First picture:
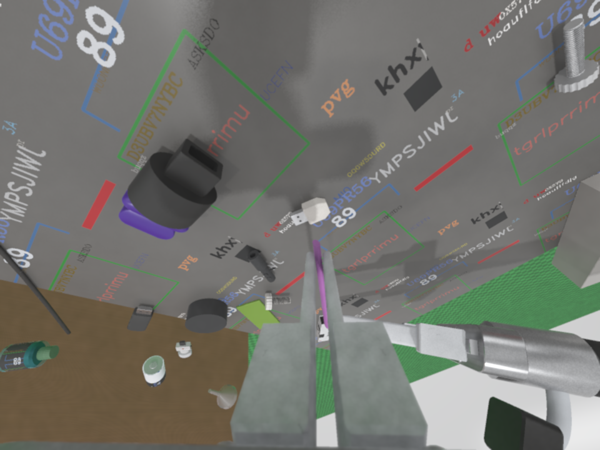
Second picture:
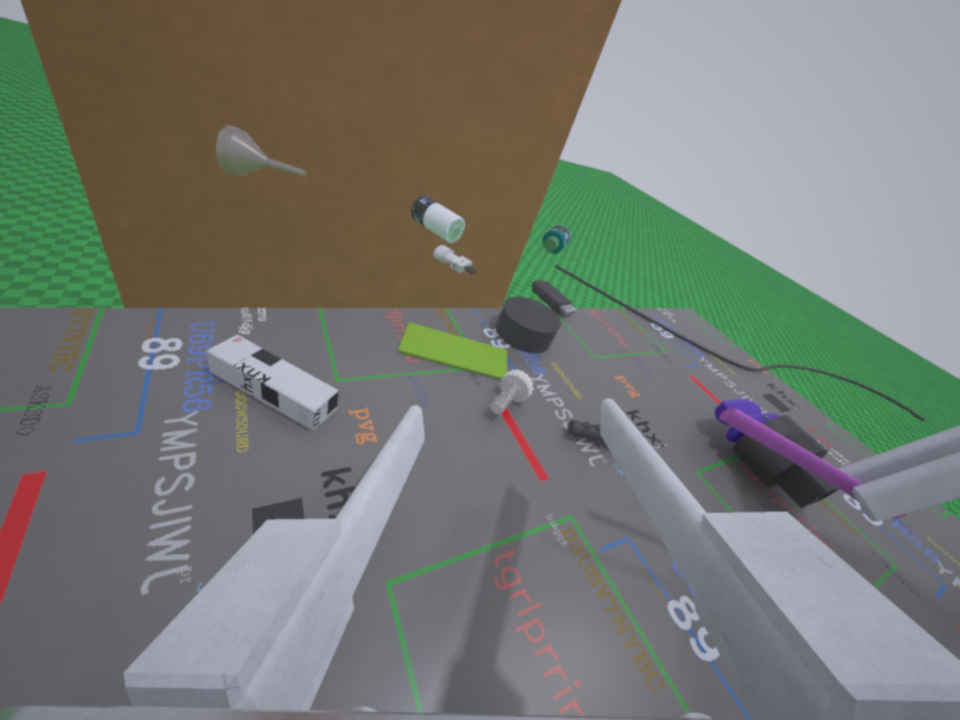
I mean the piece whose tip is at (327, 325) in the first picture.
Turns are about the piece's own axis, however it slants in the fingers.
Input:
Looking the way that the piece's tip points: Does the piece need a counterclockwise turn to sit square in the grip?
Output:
no

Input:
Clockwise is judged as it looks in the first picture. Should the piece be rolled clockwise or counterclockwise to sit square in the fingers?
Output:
clockwise

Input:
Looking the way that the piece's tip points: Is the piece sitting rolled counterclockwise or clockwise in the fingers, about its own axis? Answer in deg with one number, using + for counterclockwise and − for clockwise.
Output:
20
